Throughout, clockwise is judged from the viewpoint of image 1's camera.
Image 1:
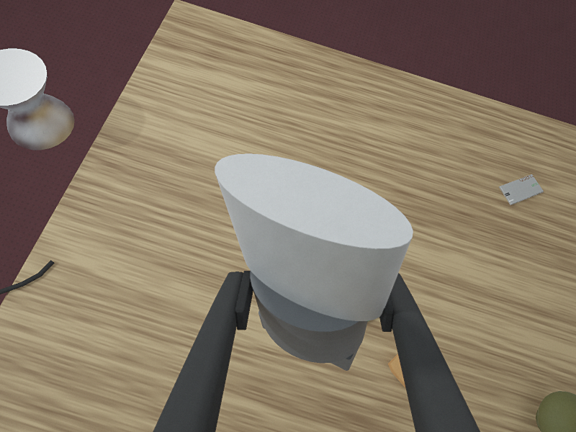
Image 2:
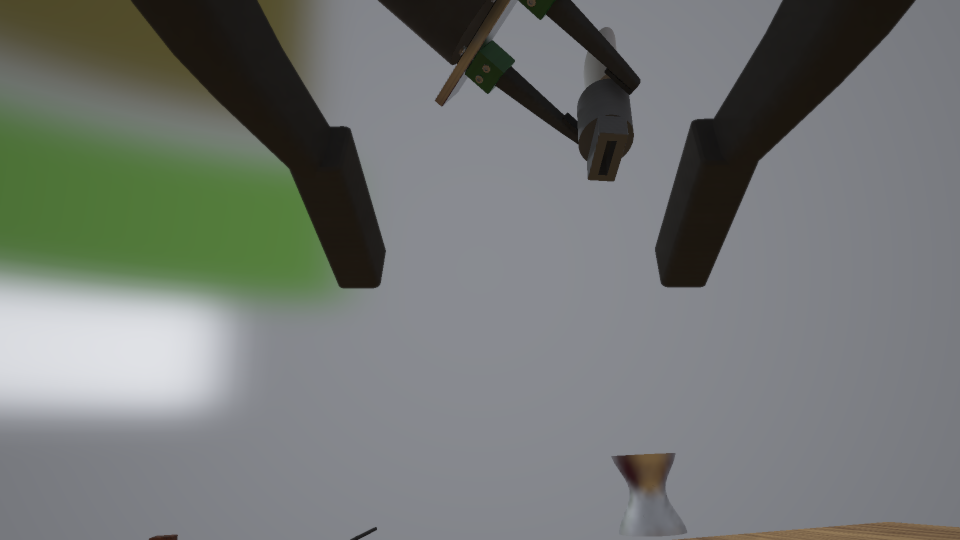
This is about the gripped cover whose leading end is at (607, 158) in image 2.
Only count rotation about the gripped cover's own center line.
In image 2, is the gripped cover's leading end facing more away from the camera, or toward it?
toward
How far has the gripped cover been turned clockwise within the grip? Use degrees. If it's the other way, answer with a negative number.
27
